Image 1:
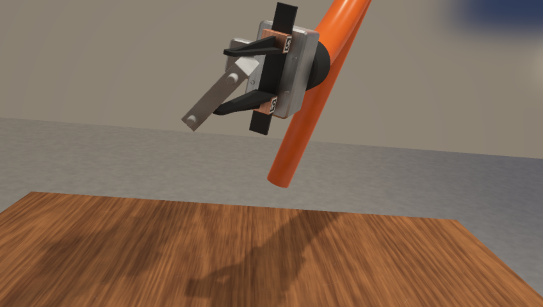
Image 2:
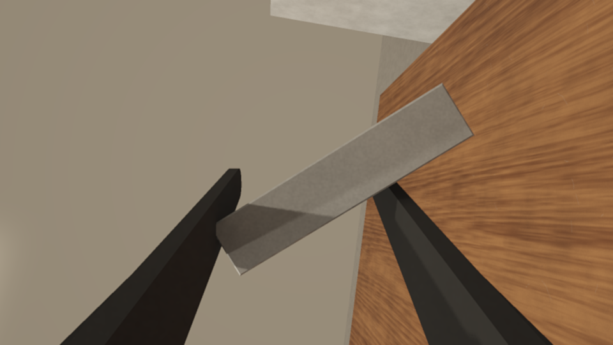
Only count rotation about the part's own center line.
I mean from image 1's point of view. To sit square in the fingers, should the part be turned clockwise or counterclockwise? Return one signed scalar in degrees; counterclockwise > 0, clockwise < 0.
+32
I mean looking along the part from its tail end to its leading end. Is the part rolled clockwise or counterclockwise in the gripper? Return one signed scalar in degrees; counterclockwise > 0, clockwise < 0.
+32
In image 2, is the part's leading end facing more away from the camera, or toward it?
Away
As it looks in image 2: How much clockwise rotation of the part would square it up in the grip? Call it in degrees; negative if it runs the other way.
+32
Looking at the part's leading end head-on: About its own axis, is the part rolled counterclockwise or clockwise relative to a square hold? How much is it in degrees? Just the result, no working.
Clockwise, 32°
